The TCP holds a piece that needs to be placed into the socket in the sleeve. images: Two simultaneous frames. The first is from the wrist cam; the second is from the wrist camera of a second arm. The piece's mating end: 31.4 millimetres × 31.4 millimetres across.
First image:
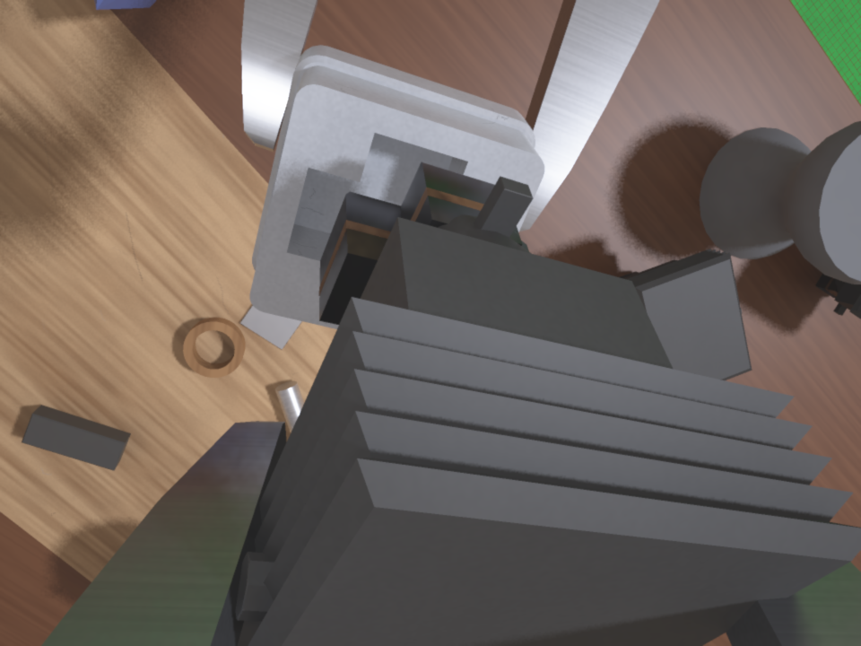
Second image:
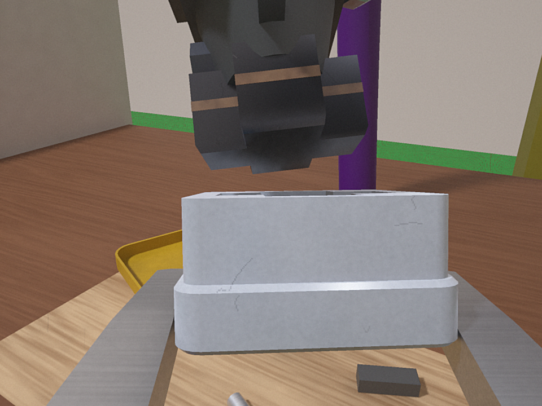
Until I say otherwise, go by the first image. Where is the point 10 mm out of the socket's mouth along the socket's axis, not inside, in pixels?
(394, 263)
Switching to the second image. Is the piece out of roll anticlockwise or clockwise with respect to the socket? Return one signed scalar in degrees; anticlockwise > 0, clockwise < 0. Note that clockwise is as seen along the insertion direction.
-2.7
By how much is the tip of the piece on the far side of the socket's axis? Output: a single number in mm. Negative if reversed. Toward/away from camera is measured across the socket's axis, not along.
-3.7
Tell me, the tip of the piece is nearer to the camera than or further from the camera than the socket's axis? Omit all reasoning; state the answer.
Nearer
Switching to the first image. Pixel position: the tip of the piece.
(423, 246)
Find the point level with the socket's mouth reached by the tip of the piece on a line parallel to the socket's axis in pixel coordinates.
(420, 227)
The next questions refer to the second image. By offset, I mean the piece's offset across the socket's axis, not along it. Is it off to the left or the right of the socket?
left
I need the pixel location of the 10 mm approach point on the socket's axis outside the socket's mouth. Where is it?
(301, 144)
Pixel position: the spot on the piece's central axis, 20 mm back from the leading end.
(270, 58)
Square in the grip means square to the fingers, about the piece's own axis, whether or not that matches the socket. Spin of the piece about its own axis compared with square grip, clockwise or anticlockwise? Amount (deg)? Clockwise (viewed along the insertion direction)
20.7° clockwise
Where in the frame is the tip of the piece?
(282, 153)
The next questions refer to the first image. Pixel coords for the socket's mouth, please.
(391, 237)
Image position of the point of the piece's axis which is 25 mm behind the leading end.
(440, 359)
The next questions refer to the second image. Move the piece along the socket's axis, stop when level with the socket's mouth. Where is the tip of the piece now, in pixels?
(282, 193)
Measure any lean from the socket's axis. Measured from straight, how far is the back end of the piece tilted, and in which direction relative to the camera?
11.2°, away from the camera
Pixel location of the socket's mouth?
(301, 193)
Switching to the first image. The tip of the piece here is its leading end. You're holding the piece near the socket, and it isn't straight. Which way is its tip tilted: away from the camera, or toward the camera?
toward
